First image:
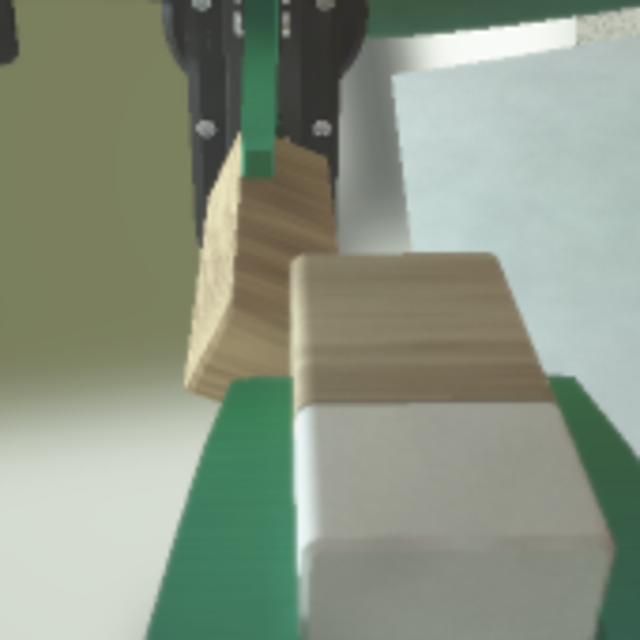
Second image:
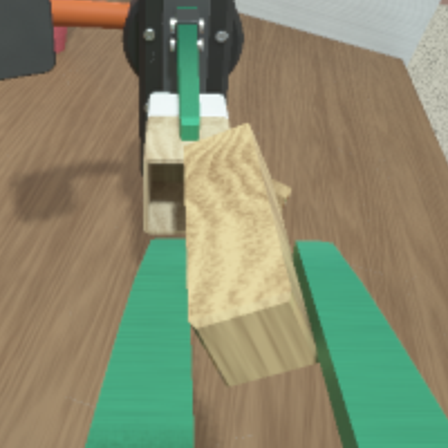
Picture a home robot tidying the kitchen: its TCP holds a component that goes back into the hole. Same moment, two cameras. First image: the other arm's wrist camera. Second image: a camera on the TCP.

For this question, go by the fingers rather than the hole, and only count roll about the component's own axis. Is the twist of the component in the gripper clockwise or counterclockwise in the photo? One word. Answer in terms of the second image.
counterclockwise
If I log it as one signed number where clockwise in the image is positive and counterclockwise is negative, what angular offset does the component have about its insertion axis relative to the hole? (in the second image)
-24.2°
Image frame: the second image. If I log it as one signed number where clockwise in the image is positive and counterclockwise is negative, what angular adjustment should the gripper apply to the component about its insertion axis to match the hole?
24.2°
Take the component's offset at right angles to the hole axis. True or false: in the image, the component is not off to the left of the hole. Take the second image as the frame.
True
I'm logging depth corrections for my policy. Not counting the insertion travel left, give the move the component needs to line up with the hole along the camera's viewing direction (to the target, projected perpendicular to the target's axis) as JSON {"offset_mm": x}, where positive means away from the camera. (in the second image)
{"offset_mm": 15.0}
